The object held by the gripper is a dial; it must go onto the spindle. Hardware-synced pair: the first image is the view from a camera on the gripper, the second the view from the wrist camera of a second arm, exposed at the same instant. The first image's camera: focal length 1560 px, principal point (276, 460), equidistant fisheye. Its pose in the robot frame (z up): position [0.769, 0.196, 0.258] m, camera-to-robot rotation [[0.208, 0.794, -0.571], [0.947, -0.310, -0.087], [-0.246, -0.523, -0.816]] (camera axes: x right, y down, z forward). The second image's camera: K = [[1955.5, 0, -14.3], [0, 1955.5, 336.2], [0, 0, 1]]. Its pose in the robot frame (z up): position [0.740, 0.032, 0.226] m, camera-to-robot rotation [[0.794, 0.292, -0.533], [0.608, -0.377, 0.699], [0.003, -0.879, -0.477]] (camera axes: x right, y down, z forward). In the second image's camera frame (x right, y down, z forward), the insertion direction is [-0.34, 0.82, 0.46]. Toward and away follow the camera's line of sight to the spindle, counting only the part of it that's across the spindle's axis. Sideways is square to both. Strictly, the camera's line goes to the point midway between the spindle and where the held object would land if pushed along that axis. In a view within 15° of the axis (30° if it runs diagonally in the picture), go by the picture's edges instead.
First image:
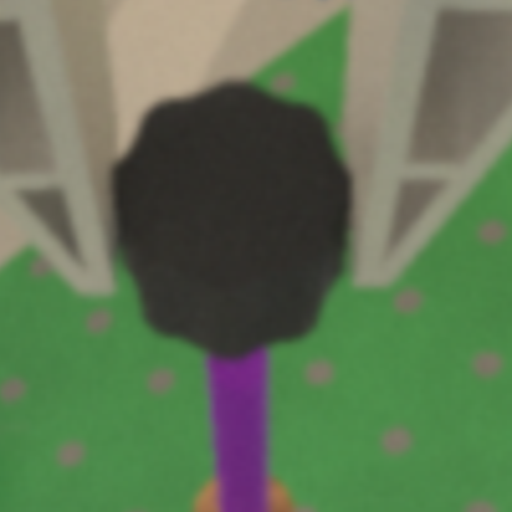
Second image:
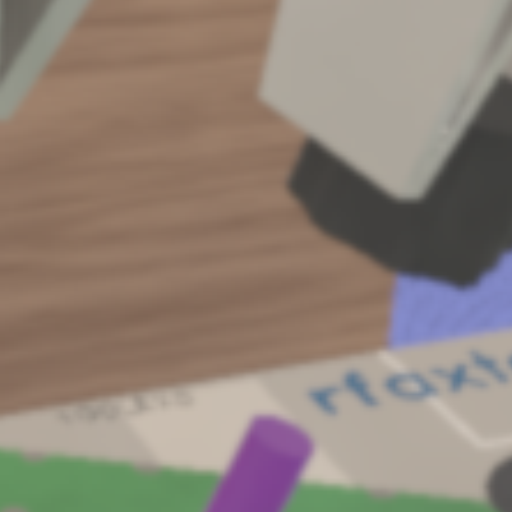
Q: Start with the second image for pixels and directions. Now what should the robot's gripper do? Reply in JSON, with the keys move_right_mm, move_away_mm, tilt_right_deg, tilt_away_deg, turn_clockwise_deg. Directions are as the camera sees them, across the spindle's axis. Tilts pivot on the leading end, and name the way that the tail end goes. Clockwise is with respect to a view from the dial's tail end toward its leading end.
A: {"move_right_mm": 0.1, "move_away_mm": 0.0, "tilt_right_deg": 0, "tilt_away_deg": 0, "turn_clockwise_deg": 0}

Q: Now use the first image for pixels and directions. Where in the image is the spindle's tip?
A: (237, 360)

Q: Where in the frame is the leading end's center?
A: (233, 260)

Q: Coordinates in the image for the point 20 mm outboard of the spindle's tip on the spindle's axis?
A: (234, 280)

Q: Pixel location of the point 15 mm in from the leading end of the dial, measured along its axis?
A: (231, 182)

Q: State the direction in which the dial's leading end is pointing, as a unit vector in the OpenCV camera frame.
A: [-0.01, 0.33, 0.94]

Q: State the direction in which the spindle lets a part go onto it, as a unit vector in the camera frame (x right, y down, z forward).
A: [-0.01, 0.33, 0.94]

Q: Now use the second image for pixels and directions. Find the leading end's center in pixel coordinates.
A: (388, 228)

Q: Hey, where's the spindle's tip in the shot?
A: (282, 435)

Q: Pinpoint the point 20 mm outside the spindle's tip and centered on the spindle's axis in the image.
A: (369, 266)

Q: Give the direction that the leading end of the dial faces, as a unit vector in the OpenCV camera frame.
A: [-0.34, 0.82, 0.46]

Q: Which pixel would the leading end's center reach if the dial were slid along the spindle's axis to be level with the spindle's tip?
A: (282, 435)

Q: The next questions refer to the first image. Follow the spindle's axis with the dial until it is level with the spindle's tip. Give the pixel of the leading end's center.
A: (237, 360)
